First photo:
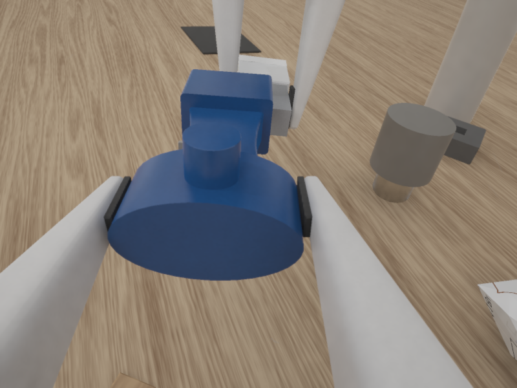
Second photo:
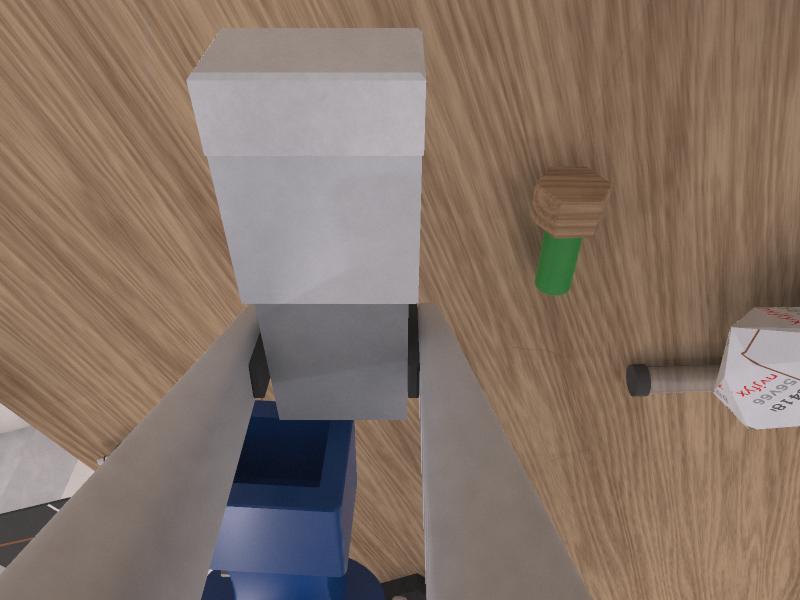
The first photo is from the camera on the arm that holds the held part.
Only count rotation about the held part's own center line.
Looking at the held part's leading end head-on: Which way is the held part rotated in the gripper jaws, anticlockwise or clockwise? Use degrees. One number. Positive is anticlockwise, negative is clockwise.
+4
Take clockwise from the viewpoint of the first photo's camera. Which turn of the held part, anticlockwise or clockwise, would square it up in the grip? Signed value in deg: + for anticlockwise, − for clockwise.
+4
